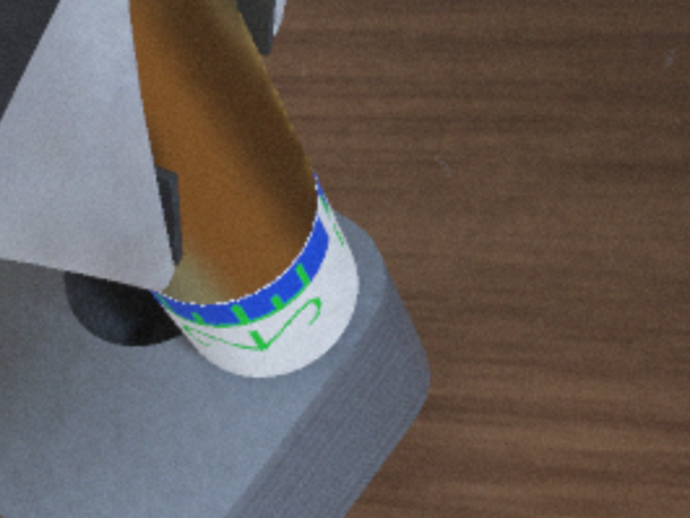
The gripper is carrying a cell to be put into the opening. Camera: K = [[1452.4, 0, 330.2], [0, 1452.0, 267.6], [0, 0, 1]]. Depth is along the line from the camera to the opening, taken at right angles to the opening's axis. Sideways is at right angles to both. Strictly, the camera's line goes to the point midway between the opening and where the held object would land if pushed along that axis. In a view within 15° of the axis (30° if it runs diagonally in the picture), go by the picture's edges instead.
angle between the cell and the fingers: 17 deg
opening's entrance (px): (148, 263)
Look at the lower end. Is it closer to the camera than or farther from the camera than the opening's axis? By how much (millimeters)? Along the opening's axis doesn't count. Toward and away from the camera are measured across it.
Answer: closer, 13.7 mm
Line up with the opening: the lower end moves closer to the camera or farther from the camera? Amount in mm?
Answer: farther, 13.7 mm
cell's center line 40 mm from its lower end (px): (162, 121)
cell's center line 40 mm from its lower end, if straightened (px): (151, 112)
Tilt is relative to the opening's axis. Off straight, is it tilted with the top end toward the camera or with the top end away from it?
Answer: Top toward
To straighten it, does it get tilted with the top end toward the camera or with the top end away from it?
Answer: Top away
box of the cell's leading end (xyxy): [181, 210, 358, 377]
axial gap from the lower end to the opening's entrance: 1.5 mm
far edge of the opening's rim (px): (106, 203)
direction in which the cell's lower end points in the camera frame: [0.20, 0.40, 0.89]
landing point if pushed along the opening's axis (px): (272, 297)
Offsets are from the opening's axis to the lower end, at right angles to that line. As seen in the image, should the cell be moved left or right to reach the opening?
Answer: Left
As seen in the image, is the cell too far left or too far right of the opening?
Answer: Too far right
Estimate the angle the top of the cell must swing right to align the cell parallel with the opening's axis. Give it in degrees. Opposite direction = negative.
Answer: 0
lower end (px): (268, 291)
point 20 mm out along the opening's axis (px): (85, 184)
